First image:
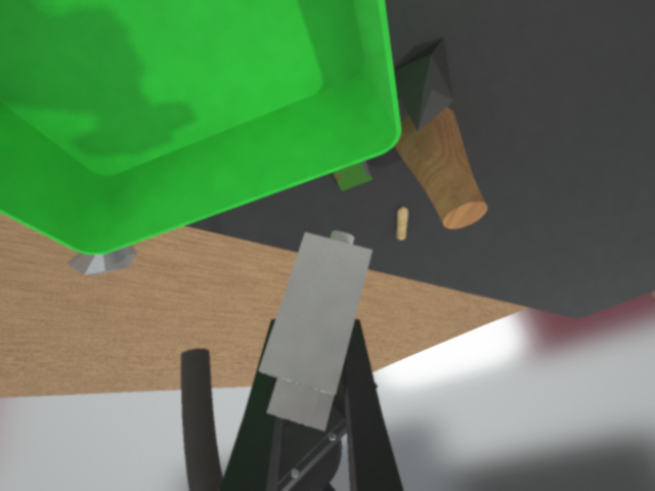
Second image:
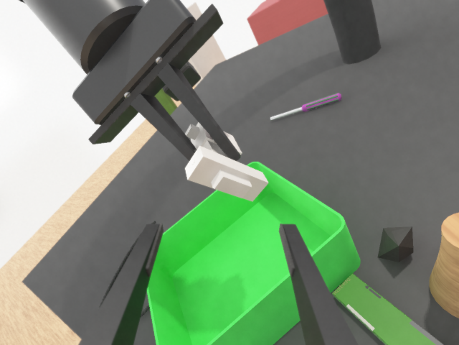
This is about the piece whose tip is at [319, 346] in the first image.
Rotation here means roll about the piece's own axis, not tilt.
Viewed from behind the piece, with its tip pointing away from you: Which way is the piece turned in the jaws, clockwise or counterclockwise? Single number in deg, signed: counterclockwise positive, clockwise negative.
-16.1
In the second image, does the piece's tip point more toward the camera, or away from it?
Toward
